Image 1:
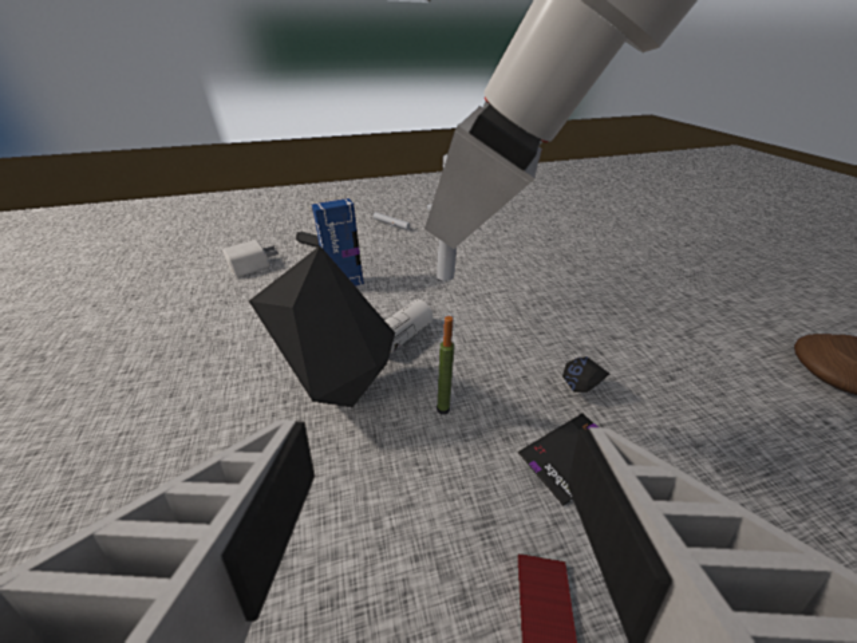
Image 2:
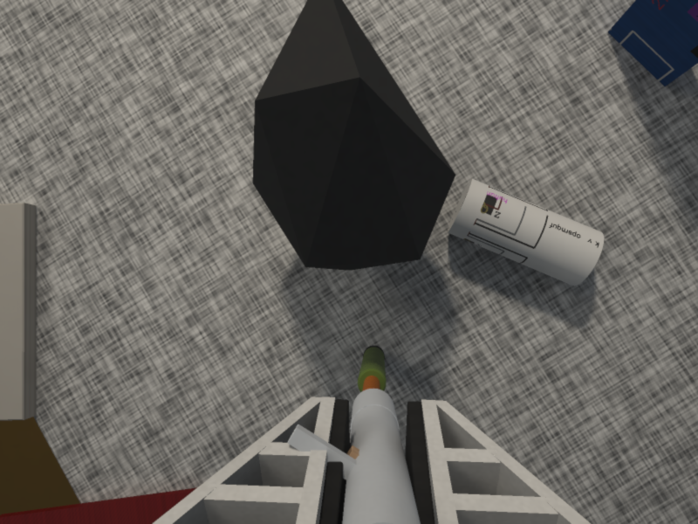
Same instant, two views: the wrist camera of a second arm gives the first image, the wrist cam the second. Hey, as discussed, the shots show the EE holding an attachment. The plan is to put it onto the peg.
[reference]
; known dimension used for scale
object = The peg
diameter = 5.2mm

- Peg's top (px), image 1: (449, 318)
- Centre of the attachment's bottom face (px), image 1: (445, 276)
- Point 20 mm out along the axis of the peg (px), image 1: (450, 289)
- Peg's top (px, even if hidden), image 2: (370, 398)
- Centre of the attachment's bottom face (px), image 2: (373, 409)
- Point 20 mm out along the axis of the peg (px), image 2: (369, 417)
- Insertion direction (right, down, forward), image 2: [0.06, 0.06, 1.00]
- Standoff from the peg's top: 26.9 mm
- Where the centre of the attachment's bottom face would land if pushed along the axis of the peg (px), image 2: (374, 385)
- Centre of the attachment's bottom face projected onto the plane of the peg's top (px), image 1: (443, 315)
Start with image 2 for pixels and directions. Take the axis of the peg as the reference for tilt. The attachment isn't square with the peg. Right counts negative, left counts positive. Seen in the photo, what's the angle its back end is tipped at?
-1.7°
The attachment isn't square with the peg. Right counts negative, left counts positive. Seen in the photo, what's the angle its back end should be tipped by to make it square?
1.7°
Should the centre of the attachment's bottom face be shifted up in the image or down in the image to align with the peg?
Down
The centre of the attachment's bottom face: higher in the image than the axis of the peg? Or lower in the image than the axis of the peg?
Higher
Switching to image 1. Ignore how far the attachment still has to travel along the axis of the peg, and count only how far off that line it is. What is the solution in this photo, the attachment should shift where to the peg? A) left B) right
B
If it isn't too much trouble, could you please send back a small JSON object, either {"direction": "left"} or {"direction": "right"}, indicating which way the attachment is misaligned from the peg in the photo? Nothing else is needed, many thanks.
{"direction": "left"}
